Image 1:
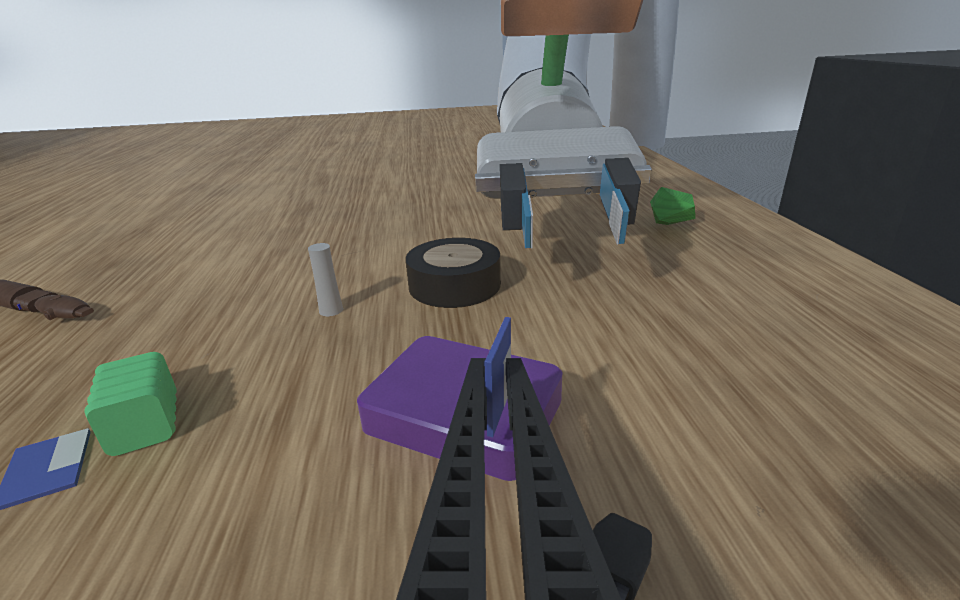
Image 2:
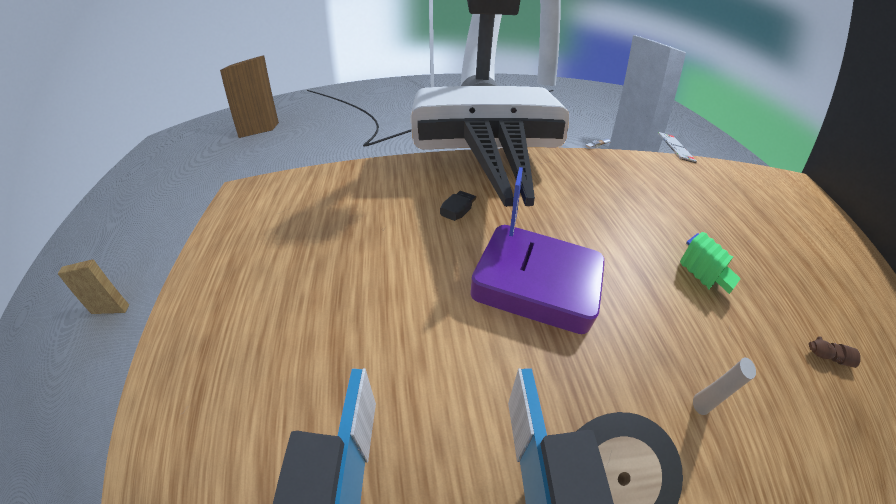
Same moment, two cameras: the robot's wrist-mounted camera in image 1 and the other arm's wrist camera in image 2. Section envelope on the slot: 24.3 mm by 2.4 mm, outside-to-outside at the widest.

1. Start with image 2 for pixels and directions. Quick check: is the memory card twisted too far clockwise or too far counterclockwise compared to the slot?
counterclockwise
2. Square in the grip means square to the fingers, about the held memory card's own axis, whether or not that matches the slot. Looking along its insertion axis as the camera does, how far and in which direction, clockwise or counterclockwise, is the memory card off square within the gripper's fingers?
It's 17° clockwise off square in the fingers.
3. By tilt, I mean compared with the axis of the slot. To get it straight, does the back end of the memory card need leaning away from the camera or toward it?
Toward the camera
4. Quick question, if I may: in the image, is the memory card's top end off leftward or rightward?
It is off 2° leftward.
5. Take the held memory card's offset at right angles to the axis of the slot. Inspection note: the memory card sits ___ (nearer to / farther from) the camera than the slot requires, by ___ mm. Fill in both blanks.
Farther from, 16 mm
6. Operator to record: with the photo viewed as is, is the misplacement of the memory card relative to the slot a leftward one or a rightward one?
Leftward
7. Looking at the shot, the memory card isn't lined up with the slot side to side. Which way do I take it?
Right
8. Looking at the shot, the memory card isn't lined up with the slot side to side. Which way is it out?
Left
